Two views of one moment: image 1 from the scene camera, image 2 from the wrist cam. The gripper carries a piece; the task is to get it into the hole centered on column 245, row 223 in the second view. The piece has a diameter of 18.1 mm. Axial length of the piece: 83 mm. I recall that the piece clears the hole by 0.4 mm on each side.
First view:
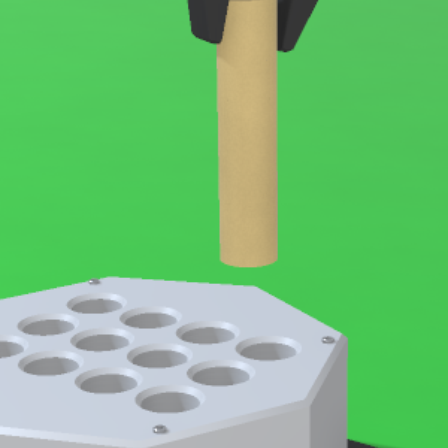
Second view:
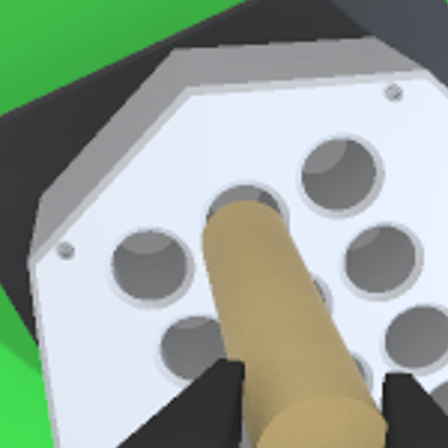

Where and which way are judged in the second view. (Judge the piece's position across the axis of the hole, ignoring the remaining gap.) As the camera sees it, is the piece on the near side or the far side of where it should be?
the near side
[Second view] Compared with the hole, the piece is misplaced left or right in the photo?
Left
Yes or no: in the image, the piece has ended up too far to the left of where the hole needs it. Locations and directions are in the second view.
Yes
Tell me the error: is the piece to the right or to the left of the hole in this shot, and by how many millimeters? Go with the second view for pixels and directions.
To the left, 1 millimeter
